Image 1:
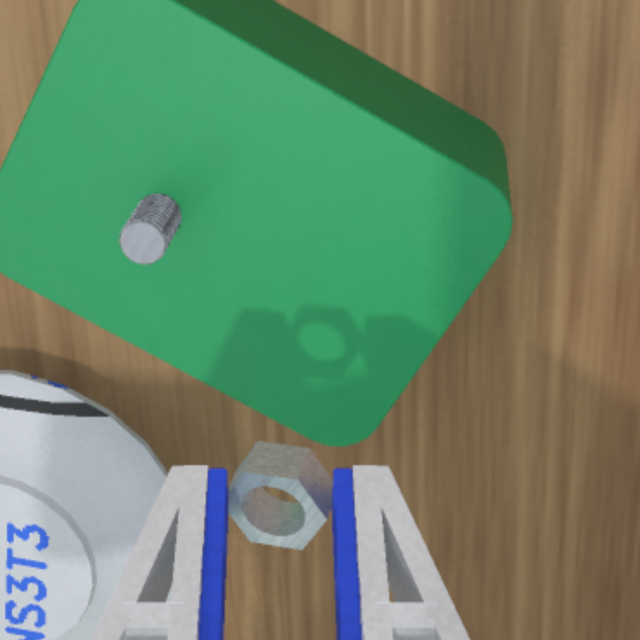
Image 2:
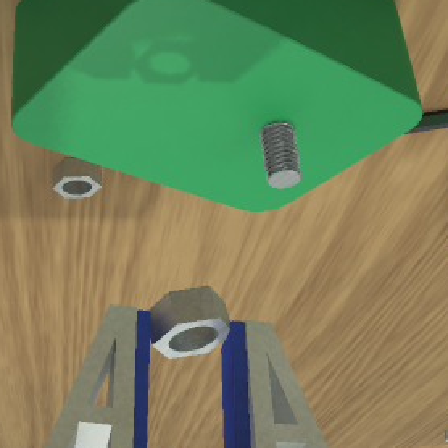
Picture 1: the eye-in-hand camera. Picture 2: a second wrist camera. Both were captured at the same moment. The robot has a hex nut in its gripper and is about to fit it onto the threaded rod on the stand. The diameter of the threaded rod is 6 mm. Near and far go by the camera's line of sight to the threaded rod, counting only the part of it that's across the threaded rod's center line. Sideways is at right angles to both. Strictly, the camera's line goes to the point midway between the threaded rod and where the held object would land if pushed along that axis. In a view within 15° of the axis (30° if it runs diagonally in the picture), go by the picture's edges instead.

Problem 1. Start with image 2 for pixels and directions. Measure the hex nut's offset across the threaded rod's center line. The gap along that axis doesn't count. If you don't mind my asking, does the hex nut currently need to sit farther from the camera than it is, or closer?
farther
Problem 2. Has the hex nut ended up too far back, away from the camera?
No
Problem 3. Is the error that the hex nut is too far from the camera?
No
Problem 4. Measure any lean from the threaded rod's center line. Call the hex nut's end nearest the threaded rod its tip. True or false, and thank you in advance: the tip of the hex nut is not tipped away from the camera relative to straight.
False
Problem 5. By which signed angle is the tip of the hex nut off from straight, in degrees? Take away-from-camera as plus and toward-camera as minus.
+6°
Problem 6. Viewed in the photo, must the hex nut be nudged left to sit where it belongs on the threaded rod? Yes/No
No
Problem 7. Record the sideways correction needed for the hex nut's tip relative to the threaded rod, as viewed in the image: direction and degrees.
Right, 10°
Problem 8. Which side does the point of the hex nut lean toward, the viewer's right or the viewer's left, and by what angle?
The viewer's left, 10°
